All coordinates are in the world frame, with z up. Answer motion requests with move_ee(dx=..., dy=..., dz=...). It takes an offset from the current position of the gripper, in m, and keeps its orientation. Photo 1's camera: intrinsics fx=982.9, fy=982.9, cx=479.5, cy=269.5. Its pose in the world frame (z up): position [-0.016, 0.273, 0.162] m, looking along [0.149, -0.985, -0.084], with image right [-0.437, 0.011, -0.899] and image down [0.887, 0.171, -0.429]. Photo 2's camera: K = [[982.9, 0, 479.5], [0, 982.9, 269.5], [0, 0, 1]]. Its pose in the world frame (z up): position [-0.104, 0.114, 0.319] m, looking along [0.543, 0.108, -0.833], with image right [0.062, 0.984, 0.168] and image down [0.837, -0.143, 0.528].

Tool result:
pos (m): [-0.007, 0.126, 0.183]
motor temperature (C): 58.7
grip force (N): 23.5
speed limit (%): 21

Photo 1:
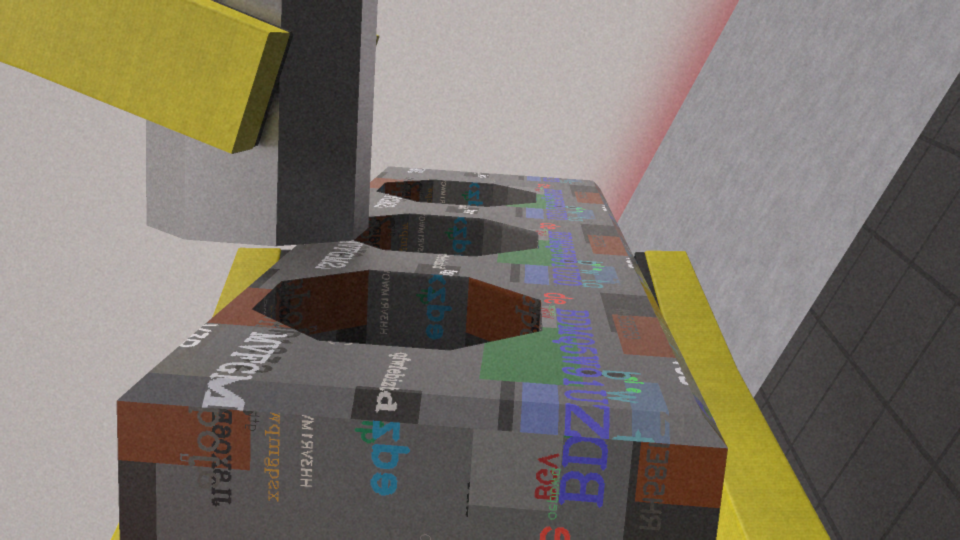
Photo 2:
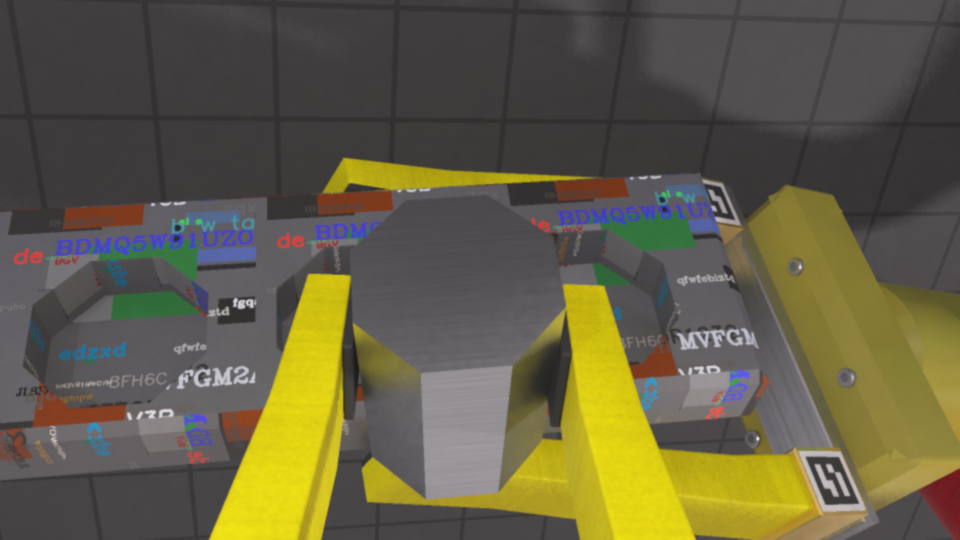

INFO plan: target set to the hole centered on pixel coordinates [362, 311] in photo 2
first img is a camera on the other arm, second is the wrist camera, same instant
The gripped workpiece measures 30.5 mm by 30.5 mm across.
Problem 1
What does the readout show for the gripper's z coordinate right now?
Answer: 0.183 m

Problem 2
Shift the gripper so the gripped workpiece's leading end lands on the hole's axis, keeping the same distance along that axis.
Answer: move_ee(dx=-0.011, dy=-0.014, dz=-0.024)
